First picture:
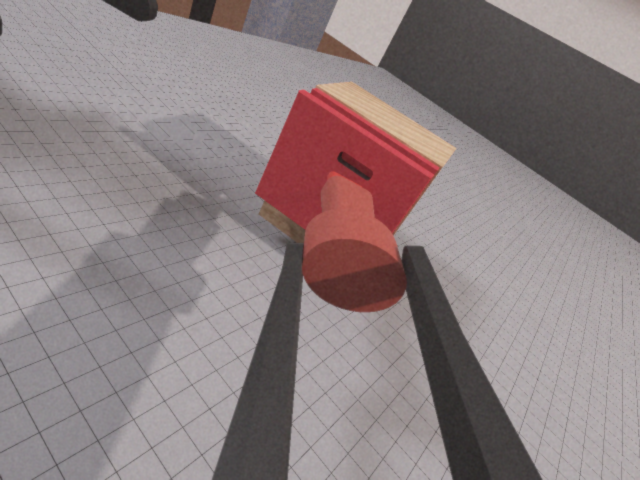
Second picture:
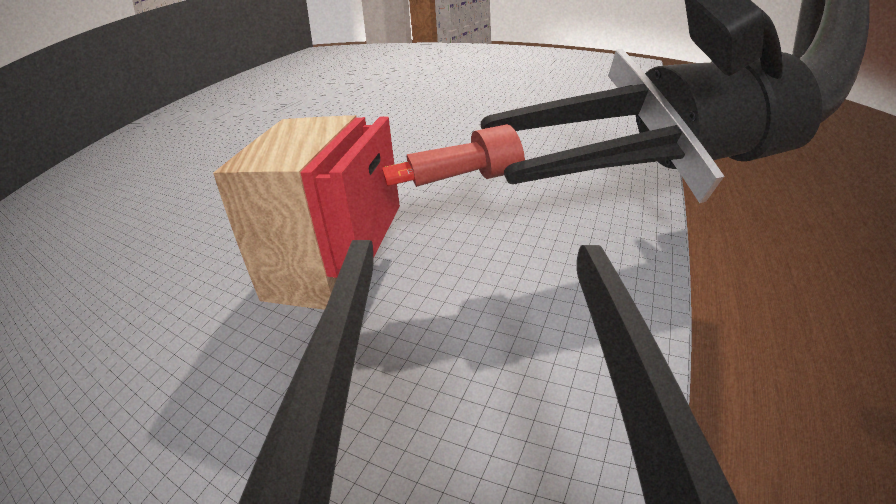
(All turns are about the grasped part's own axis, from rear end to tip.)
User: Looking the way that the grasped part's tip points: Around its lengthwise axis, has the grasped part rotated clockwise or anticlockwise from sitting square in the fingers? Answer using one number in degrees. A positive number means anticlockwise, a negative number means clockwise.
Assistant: -28
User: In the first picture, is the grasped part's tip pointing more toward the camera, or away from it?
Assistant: away
